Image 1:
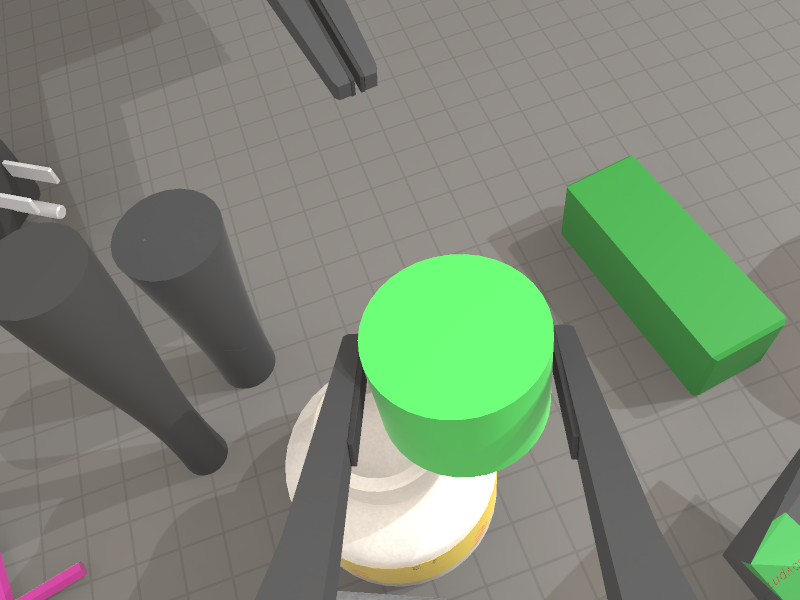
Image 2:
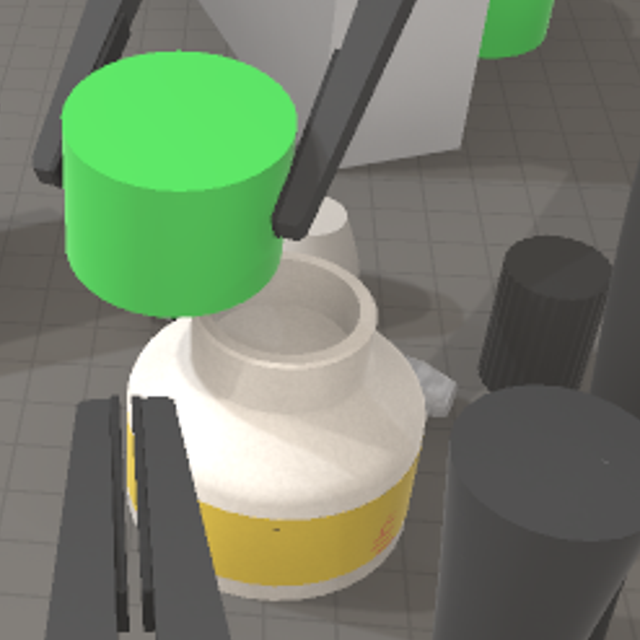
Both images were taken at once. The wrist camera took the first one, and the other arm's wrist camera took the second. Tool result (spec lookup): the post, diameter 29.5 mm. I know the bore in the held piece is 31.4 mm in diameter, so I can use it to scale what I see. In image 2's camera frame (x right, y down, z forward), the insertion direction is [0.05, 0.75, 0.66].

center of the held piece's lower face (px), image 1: [464, 397]
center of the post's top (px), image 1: [378, 423]
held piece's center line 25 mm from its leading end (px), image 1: [454, 331]
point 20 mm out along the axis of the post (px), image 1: [364, 383]
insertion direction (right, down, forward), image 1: [0.11, 0.52, 0.85]
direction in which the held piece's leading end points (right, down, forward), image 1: [0.14, 0.57, 0.81]
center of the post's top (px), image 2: [284, 304]
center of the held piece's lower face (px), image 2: [173, 243]
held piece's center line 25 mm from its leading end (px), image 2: [178, 117]
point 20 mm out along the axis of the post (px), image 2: [294, 203]
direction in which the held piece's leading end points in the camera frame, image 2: [0.05, 0.70, 0.72]
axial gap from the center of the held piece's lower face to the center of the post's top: 7.9 mm
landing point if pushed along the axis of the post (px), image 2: [172, 282]
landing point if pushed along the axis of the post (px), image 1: [465, 412]
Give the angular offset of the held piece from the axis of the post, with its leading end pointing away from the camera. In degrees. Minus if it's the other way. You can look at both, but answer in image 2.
4
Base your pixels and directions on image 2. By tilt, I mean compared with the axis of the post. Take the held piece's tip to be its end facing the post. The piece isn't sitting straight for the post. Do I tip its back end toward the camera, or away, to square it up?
Away
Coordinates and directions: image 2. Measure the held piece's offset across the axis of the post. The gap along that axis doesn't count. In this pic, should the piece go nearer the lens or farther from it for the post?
Nearer
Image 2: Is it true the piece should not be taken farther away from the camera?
Yes
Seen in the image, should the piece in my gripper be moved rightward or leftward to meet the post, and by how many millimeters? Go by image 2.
Rightward, 18.3 mm
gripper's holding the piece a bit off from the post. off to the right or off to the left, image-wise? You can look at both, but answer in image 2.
to the left
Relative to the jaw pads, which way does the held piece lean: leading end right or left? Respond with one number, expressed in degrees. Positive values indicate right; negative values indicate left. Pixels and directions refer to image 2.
-3
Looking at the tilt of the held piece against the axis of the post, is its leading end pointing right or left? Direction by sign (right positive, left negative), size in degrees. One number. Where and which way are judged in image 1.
1
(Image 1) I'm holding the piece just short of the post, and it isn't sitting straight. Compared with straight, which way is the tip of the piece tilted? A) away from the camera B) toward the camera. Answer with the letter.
B
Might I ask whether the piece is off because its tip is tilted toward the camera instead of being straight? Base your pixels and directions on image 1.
Yes
